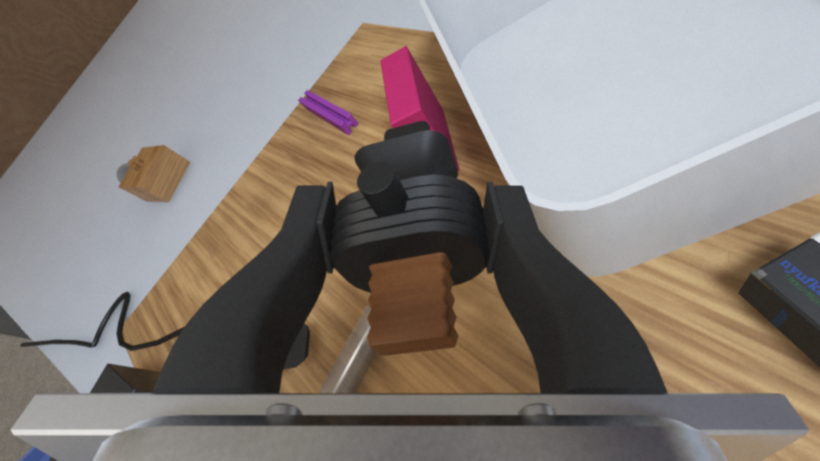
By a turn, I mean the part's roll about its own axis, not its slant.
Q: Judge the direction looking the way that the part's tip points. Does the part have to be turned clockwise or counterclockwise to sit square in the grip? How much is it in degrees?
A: Clockwise, 17 degrees
